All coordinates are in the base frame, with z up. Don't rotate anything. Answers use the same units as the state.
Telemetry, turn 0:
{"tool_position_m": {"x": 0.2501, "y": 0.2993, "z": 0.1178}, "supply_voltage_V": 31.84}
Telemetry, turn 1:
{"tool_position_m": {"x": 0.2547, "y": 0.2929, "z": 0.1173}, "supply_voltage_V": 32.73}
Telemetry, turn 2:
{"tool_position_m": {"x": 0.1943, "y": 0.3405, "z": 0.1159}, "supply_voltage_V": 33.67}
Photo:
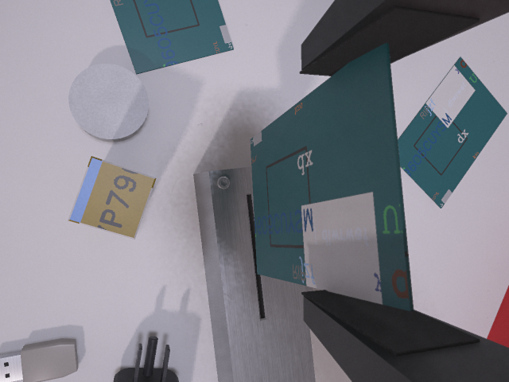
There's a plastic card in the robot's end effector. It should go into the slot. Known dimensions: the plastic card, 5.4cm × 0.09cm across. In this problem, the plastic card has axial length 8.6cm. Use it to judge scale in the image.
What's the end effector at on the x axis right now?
0.1943 m
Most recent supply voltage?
33.67 V
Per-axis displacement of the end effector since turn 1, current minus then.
{"x": -0.0604, "y": 0.0476, "z": -0.0014}
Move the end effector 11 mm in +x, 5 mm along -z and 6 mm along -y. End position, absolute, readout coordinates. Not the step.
{"x": 0.2053, "y": 0.3345, "z": 0.1109}
